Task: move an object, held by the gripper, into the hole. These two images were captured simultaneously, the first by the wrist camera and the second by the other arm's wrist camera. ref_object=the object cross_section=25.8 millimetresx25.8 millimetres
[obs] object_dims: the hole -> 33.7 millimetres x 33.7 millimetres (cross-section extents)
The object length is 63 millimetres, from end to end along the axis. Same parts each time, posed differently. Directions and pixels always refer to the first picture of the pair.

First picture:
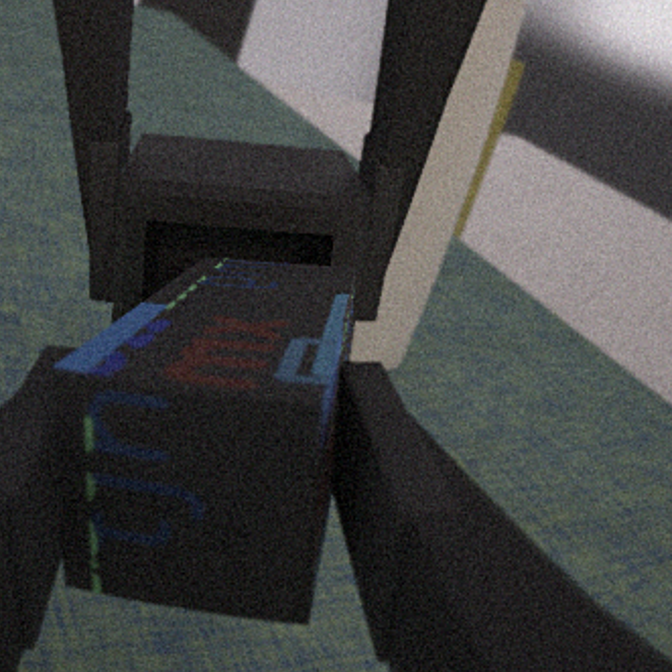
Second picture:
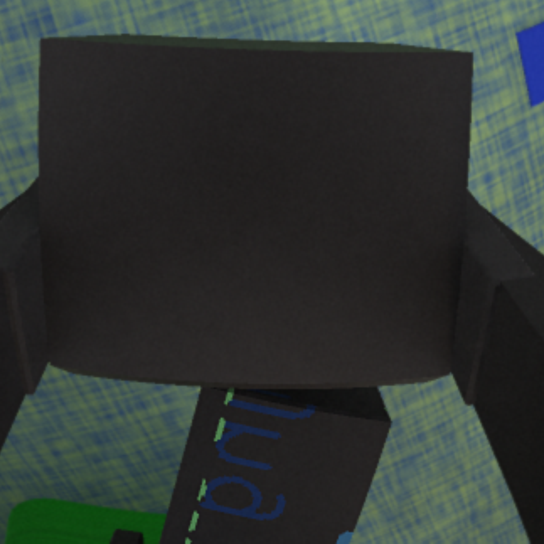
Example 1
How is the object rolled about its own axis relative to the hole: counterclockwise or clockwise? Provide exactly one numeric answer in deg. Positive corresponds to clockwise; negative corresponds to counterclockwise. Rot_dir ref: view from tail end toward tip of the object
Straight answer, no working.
-4
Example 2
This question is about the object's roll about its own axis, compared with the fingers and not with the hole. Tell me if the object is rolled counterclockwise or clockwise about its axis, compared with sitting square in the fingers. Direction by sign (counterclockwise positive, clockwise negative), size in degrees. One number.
1
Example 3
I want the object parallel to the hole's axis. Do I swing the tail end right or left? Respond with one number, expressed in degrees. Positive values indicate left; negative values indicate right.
-11
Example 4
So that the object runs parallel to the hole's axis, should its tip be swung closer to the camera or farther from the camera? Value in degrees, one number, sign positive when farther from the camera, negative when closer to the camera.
-11
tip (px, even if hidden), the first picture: [276, 334]
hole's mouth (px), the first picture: [232, 313]
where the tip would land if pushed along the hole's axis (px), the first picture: [273, 311]

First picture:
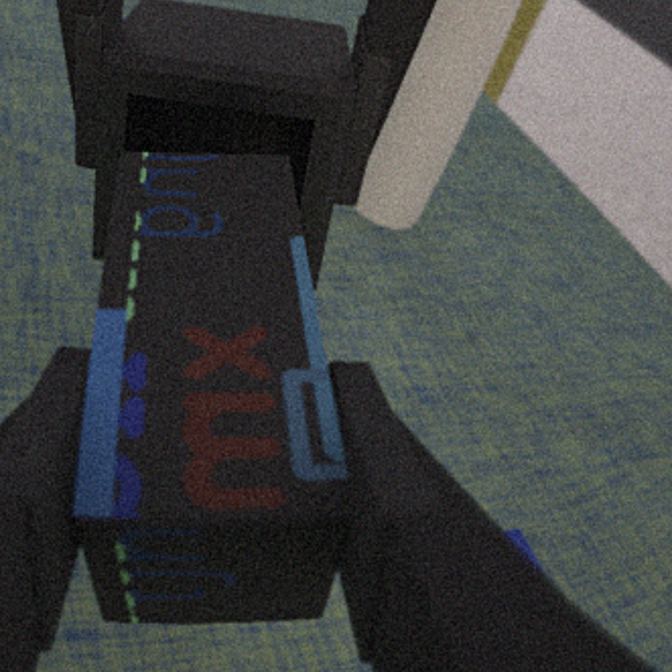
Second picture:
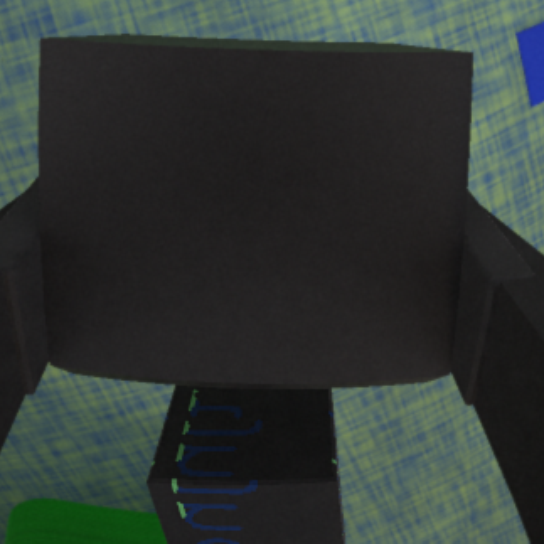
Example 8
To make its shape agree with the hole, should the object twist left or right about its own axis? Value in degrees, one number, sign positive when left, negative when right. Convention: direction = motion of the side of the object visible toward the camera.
-4
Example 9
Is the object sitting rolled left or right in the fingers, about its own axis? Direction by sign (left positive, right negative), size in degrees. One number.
0
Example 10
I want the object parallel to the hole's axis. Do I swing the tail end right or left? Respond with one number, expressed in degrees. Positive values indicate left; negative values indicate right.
8
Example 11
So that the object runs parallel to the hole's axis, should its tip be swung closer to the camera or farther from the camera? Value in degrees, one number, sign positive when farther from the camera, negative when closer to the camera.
6
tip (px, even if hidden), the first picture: [202, 218]
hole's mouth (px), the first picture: [211, 189]
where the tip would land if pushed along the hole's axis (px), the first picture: [213, 168]

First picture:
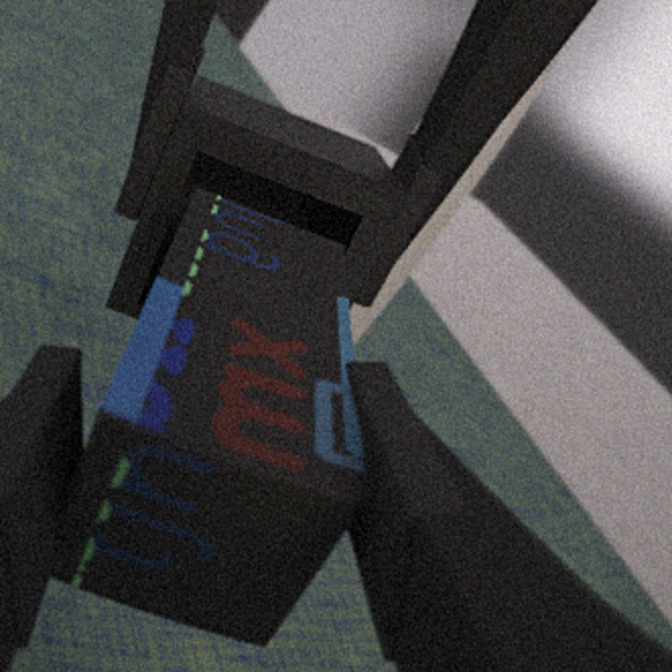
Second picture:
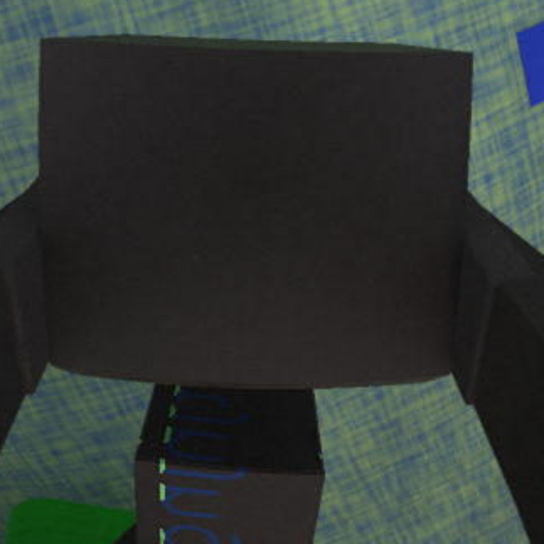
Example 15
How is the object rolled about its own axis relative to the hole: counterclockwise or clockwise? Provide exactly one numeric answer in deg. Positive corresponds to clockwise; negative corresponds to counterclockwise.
-1
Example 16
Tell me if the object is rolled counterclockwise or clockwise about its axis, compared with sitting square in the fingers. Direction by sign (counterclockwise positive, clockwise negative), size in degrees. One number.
-18
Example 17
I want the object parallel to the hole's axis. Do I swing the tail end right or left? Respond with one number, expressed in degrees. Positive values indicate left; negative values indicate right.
-4
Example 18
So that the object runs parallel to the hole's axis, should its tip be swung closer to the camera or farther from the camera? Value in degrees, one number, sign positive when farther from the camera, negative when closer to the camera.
3
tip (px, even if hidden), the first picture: [242, 280]
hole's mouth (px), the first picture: [247, 262]
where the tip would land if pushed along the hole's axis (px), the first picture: [243, 245]
